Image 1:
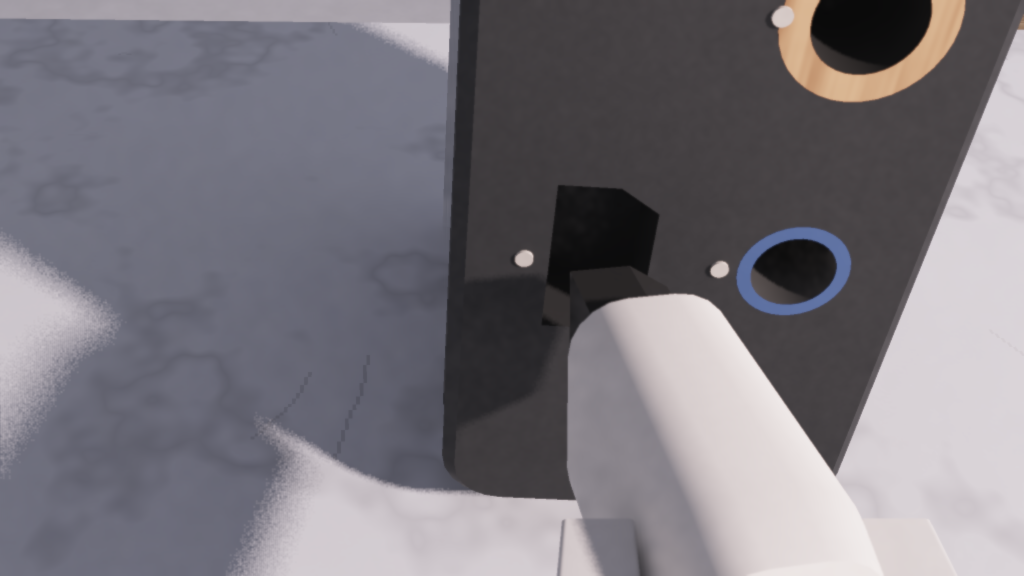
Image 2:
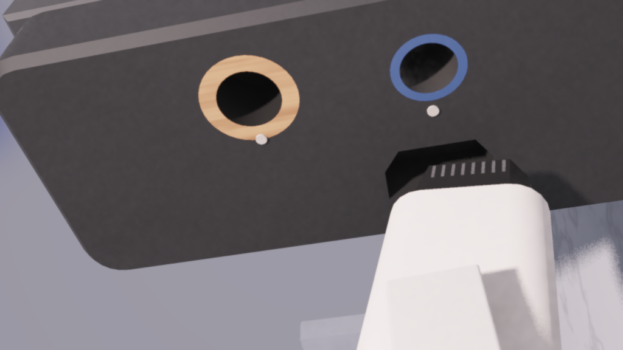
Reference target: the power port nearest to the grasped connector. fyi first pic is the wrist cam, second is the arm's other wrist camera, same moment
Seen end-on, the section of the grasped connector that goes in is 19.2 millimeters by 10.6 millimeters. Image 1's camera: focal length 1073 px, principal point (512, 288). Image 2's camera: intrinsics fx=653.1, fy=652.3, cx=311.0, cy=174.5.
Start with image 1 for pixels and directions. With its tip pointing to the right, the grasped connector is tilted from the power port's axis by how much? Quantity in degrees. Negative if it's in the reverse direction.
-11
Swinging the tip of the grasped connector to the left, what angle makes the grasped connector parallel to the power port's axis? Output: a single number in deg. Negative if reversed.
-11
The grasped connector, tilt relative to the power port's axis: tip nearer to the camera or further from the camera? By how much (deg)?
11° further
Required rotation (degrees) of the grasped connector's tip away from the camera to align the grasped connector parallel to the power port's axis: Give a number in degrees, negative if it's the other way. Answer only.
-11
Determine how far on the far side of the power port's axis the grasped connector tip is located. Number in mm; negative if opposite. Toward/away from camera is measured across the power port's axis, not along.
5.1
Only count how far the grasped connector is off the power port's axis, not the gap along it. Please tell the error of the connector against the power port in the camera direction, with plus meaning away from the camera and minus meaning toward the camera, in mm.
+5.1 mm
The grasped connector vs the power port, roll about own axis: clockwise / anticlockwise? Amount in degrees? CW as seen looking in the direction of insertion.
4° anticlockwise
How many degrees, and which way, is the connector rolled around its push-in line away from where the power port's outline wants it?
4° counterclockwise.
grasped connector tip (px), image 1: (616, 344)
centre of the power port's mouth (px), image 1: (599, 261)
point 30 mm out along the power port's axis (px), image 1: (620, 467)
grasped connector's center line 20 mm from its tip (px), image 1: (670, 453)
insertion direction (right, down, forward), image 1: [0.00, -0.64, 0.77]
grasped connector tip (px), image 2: (472, 187)
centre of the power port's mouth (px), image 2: (439, 169)
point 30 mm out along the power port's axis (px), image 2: (468, 295)
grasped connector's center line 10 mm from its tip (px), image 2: (469, 221)
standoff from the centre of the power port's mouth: 8.4 mm
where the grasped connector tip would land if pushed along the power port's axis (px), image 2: (464, 157)
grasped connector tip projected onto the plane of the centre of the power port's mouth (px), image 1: (611, 294)
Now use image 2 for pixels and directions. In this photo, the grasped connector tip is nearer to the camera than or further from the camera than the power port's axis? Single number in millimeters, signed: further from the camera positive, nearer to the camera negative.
-1.3
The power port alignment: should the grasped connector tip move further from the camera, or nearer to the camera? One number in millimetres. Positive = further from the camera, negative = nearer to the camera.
1.3
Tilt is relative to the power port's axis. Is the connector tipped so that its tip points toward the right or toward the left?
Its tip points toward the right.
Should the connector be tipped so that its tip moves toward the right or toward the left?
Its tip should move toward the left.
